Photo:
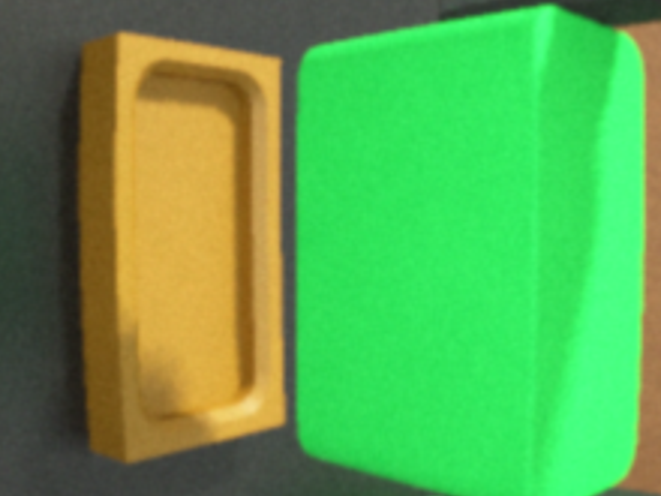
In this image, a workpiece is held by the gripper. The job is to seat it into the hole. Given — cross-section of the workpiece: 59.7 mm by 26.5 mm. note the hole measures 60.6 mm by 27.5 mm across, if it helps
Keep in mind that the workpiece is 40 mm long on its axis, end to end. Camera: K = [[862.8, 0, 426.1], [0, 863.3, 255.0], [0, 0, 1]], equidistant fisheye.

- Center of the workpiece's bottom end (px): (362, 252)
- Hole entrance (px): (204, 246)
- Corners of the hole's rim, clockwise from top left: (143, 67), (260, 83), (264, 402), (149, 427)
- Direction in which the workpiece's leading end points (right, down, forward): [-0.76, -0.04, 0.65]
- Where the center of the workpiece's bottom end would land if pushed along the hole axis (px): (207, 248)
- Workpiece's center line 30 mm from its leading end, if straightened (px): (540, 257)
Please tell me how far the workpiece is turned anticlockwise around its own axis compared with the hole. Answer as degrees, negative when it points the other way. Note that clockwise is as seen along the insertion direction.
-0.5
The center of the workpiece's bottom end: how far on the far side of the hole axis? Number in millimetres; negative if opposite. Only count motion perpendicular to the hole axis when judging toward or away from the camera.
1
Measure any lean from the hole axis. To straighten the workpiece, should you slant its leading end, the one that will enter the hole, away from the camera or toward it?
toward
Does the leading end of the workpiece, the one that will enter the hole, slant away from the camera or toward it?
away
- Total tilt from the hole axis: 5.5 degrees
